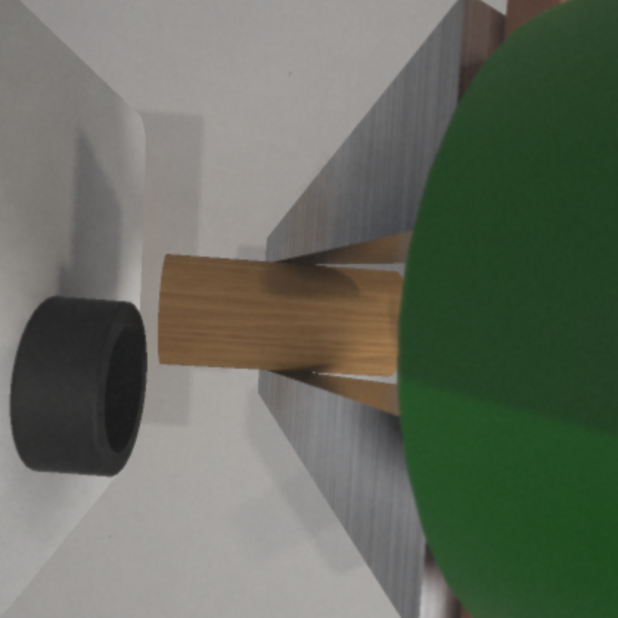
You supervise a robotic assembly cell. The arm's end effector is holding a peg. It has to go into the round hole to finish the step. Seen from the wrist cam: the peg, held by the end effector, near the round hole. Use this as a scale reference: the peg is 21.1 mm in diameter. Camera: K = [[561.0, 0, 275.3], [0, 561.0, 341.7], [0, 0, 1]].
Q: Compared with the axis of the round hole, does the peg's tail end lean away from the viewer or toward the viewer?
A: Away

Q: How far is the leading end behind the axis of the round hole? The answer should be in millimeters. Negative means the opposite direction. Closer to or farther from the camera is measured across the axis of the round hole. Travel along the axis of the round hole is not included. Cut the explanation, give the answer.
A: 11.7

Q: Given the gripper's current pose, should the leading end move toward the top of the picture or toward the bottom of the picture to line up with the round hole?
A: Down

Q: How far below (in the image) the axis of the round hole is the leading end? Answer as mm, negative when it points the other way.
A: -14.7

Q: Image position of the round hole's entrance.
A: (125, 388)

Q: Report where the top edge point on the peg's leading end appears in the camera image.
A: (167, 254)

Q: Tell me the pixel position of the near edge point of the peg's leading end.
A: (158, 304)

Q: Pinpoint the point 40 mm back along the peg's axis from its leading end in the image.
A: (368, 322)

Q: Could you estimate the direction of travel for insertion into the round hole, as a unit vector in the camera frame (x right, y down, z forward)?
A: [-1.00, -0.07, 0.02]

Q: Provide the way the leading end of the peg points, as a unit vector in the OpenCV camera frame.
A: [-0.99, -0.06, -0.11]

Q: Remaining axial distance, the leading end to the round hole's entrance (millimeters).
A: 2.9 mm

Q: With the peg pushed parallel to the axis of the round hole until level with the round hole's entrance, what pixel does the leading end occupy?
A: (149, 308)

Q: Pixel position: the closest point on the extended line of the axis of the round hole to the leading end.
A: (142, 389)
